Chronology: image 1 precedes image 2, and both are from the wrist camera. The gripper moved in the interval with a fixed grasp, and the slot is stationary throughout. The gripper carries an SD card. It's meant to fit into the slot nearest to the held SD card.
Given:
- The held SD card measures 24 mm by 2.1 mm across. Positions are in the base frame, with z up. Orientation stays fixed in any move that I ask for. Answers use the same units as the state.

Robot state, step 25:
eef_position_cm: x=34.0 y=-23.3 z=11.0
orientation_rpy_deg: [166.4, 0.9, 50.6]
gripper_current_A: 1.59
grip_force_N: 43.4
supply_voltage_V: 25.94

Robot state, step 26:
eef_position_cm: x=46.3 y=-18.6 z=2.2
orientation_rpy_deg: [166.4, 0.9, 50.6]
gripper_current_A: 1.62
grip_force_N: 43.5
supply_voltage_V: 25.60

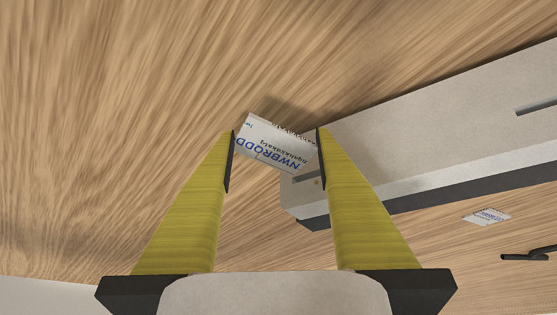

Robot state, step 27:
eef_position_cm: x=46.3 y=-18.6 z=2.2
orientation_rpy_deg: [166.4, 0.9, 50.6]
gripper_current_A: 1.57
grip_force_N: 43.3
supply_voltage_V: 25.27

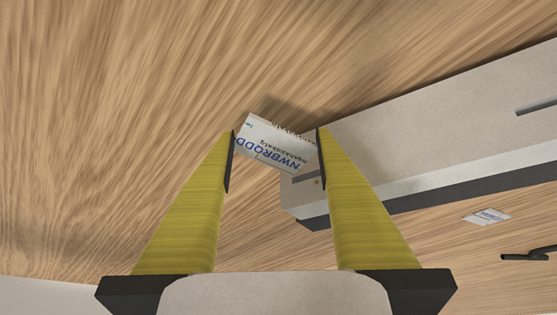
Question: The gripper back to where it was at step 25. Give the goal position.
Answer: x=34.0 y=-23.3 z=11.0
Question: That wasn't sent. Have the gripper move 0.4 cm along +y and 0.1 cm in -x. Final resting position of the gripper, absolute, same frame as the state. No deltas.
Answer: x=46.2 y=-18.2 z=2.2
